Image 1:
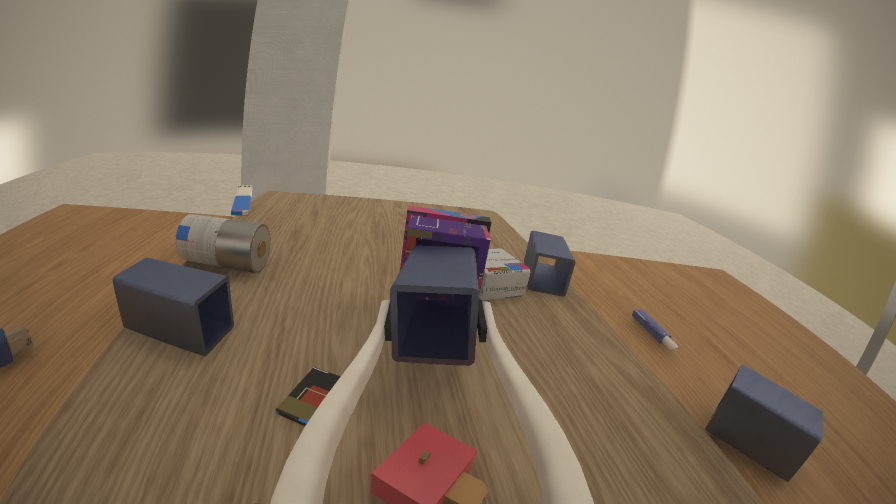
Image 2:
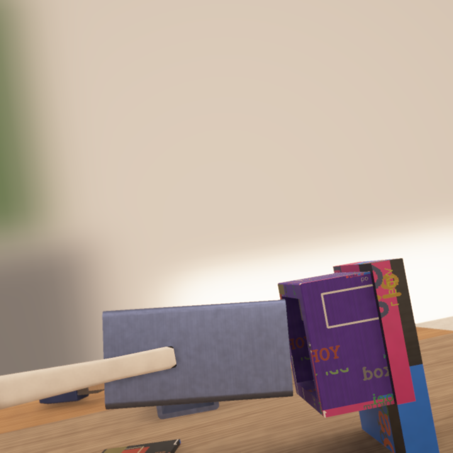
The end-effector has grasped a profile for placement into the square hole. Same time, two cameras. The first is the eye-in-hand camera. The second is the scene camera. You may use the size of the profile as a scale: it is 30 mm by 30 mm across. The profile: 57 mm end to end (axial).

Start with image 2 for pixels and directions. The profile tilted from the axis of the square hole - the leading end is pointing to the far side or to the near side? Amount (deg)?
Near side, 3°
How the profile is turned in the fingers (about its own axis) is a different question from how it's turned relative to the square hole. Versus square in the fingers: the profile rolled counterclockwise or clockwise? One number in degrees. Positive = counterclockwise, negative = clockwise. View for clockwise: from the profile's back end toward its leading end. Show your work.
Across its leading end, its midline runs from [280, 302] to [288, 394]
Square in the fingers, that would run from [280, 302] to [288, 394]
So it's rolled about 0°
Answer: 0
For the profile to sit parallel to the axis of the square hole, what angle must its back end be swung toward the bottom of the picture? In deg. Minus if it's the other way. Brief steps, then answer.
Leading end at [284, 347]
30 mm back along its center line: [194, 353]
If it were straight, that would be at [195, 364]
The difference has a component of 10.5 px toward the top of the picture
At about 3.1 px/mm, that's 10.5 / 3.1 = 3.4 mm
Its back end leans asin(3.4 / 30) = 7° that way, so its leading end points toward the bottom of the picture
Answer: +7
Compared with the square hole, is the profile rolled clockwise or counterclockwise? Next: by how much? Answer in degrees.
Counterclockwise, 7°
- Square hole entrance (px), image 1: [443, 271]
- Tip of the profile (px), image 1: [443, 276]
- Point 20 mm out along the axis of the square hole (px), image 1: [443, 289]
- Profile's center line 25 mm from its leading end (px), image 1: [439, 294]
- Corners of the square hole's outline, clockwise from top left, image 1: [416, 238], [479, 247], [468, 303], [408, 294]
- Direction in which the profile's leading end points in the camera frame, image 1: [0.07, -0.26, 0.96]
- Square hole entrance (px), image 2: [298, 343]
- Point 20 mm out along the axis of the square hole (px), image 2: [239, 354]
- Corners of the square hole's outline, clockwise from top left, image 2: [281, 296], [299, 298], [317, 399], [296, 383]
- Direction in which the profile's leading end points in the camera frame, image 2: [1.00, -0.06, 0.03]
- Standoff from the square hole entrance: 4.8 mm
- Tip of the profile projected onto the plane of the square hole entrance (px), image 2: [298, 345]
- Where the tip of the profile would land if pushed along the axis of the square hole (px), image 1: [443, 272]
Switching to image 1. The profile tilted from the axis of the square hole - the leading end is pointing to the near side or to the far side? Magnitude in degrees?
Far side, 7°
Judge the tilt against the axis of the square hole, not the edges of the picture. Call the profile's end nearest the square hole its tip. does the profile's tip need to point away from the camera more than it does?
no
